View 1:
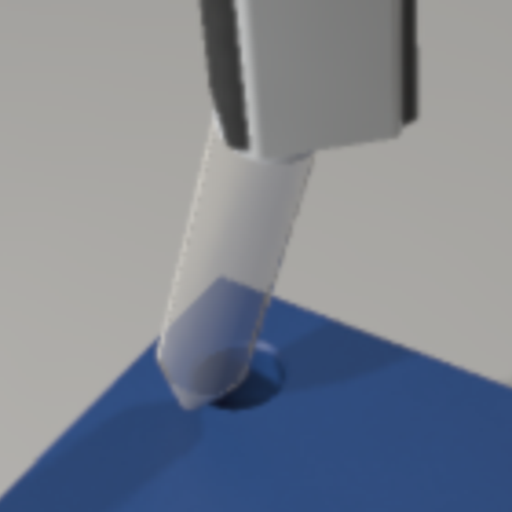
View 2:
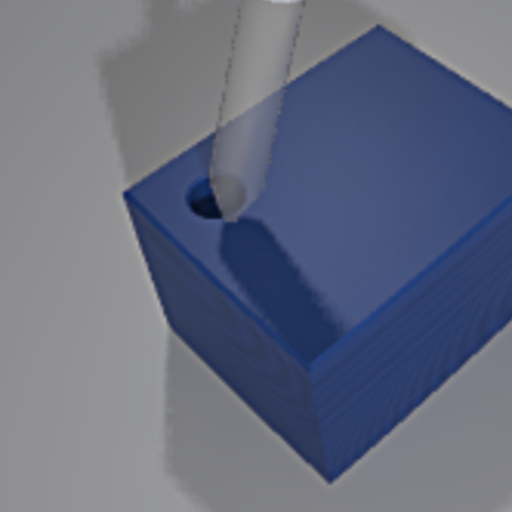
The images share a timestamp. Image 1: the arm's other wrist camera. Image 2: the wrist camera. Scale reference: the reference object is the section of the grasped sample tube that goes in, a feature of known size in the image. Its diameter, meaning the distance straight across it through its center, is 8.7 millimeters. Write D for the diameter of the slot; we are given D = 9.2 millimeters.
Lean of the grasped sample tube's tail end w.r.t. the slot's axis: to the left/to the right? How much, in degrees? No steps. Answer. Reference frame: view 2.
right, 18°
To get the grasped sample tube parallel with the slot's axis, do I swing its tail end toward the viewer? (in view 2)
yes
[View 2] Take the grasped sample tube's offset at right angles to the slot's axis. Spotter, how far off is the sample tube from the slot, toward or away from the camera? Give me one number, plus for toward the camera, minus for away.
+6 mm
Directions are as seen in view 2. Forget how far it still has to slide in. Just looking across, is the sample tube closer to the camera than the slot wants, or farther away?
closer
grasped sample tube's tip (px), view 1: (191, 400)
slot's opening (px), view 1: (238, 374)
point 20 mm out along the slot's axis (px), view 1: (220, 220)
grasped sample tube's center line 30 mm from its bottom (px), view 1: (243, 212)
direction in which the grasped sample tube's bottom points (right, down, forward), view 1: [-0.27, 0.58, 0.77]
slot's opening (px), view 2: (216, 195)
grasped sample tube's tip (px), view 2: (229, 218)
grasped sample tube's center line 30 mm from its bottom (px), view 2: (260, 58)
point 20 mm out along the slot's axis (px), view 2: (196, 108)
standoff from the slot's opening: 1 mm
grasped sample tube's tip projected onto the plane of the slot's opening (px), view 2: (230, 220)
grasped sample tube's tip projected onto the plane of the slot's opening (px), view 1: (191, 404)
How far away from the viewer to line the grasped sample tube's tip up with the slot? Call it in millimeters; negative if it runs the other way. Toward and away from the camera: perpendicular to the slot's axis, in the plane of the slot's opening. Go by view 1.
3
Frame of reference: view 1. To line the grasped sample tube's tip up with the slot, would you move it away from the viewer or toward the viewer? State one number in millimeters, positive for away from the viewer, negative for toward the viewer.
3
